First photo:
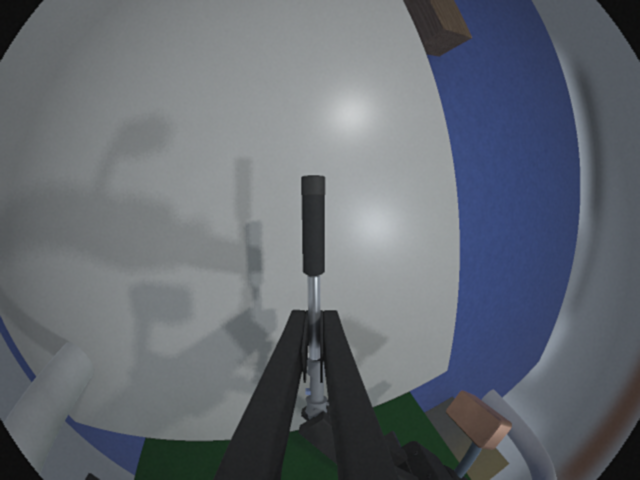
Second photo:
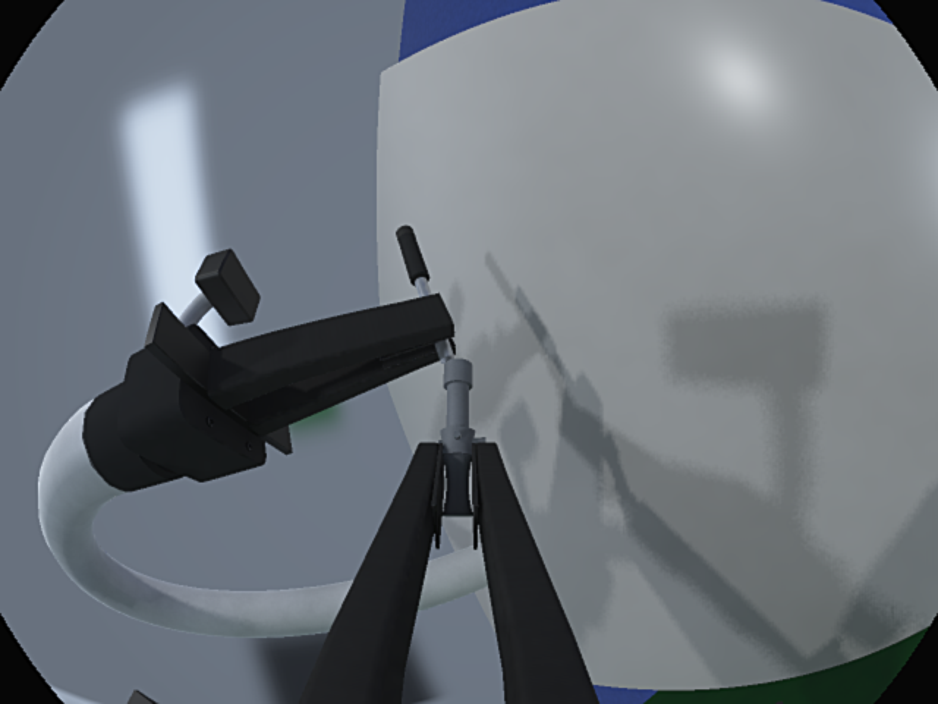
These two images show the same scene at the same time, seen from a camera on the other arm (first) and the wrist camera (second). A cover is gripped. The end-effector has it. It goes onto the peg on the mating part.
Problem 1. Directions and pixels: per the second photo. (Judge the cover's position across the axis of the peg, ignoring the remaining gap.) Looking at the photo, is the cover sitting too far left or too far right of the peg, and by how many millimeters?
Too far right, 3.7 mm

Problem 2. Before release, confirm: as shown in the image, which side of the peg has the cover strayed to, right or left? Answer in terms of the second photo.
Right

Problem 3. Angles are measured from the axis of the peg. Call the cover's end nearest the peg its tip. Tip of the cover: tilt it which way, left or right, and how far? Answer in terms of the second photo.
18° to the left

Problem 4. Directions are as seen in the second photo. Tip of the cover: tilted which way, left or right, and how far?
18° to the right

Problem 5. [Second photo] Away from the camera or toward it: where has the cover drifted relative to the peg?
Toward it

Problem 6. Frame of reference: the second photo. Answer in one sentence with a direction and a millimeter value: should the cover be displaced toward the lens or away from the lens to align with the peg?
It should be displaced 1.1 mm away from the lens.

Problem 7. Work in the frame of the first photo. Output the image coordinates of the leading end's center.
[317, 358]

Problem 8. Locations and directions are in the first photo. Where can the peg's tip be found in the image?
[314, 358]

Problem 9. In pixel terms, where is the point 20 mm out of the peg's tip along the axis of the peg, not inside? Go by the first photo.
[315, 380]

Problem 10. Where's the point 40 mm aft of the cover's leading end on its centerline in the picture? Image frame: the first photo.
[316, 408]

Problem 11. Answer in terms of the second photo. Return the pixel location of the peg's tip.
[448, 362]

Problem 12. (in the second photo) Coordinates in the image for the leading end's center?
[458, 365]

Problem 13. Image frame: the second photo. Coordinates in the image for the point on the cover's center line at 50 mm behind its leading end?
[457, 476]

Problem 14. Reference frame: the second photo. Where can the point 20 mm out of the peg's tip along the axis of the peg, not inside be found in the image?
[461, 400]

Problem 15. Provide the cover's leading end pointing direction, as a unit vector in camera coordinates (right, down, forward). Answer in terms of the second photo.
[-0.01, -0.85, 0.52]

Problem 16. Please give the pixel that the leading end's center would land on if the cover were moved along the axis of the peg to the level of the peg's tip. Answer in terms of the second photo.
[455, 358]

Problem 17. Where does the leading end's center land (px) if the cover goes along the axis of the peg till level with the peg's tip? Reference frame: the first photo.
[317, 354]
